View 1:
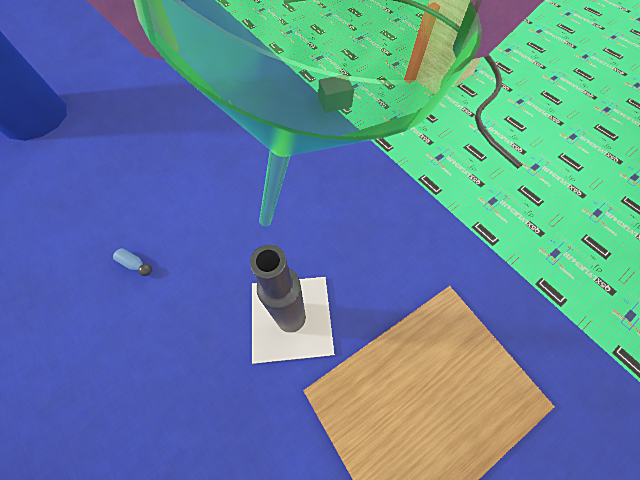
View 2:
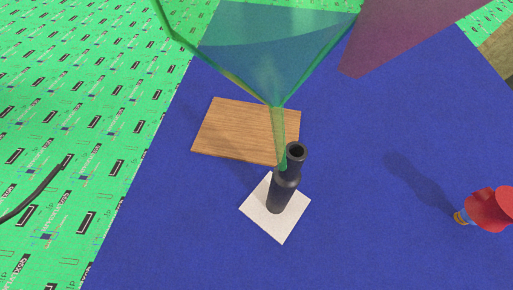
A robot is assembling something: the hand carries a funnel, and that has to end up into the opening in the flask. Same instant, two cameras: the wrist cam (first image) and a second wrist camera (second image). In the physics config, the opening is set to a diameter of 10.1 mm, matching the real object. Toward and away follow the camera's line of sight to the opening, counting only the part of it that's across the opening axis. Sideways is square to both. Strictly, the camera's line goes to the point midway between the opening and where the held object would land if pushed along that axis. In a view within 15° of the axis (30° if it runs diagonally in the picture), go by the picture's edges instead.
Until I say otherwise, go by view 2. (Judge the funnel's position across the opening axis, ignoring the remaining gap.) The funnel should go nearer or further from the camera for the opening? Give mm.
Further, 16.8 mm.

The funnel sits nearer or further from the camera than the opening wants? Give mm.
Nearer, 16.8 mm.

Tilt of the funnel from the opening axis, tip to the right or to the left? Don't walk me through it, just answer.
Right

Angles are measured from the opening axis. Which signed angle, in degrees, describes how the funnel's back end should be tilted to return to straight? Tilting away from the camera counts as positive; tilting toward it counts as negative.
-5.6°

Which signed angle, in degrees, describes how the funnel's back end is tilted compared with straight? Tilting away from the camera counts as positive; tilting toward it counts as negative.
+5.6°
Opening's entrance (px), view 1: [267, 260]
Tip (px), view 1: [265, 221]
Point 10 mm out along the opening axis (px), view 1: [264, 251]
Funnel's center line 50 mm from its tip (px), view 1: [283, 139]
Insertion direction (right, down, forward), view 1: [0.00, 0.43, 0.90]
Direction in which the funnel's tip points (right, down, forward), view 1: [-0.25, 0.41, 0.87]
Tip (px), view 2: [282, 167]
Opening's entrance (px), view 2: [296, 150]
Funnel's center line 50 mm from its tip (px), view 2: [274, 96]
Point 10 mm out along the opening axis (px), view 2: [299, 142]
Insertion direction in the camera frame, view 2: [-0.04, 0.52, 0.85]
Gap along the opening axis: 2.9 mm
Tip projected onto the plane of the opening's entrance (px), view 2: [281, 169]
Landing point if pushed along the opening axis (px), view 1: [266, 224]
